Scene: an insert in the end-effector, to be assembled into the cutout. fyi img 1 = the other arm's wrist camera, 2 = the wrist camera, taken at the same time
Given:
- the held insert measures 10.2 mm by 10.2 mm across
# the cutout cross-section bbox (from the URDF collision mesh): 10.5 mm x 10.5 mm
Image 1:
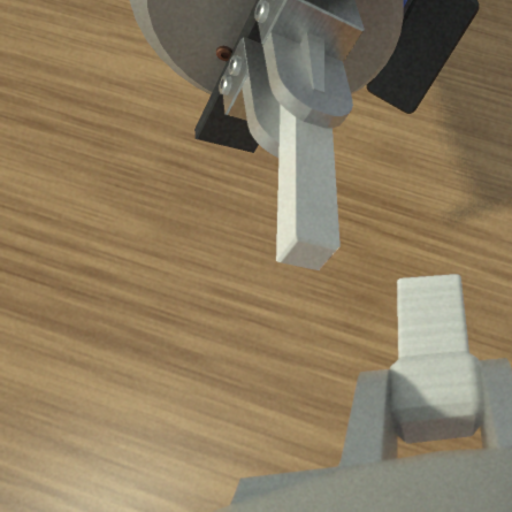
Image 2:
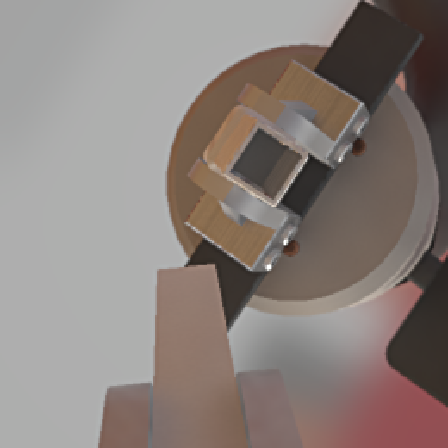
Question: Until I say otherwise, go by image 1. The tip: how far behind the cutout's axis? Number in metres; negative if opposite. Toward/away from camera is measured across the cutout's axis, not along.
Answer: 0.0056
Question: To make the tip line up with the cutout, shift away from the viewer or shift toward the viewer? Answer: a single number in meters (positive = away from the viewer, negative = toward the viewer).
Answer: -0.0056
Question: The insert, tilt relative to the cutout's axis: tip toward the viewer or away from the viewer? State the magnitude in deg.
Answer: Away, 1.0°
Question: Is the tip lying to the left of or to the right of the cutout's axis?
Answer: Left
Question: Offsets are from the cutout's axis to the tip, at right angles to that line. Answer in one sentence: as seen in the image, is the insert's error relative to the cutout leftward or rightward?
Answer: Its error is leftward.
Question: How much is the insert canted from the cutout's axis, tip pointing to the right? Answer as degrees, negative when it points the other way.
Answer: 5.9
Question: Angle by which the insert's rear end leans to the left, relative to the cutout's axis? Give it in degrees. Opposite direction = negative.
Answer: 5.9
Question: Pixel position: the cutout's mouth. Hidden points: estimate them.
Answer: [430, 291]
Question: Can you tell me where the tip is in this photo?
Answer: [308, 256]
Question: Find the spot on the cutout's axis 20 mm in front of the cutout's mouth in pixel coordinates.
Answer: [425, 220]
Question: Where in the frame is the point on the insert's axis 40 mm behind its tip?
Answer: [306, 136]
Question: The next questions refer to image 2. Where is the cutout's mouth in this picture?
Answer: [266, 163]
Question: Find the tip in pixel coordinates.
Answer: [188, 292]
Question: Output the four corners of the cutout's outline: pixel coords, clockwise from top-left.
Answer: [259, 126], [302, 156], [273, 200], [229, 172]
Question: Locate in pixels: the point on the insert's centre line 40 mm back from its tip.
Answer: [197, 415]
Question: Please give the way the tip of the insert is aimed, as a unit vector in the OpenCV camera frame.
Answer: [-0.15, -0.26, 0.95]
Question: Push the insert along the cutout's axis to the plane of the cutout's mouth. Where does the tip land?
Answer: [184, 272]
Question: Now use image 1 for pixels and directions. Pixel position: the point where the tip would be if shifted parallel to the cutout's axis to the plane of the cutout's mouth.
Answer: [302, 306]
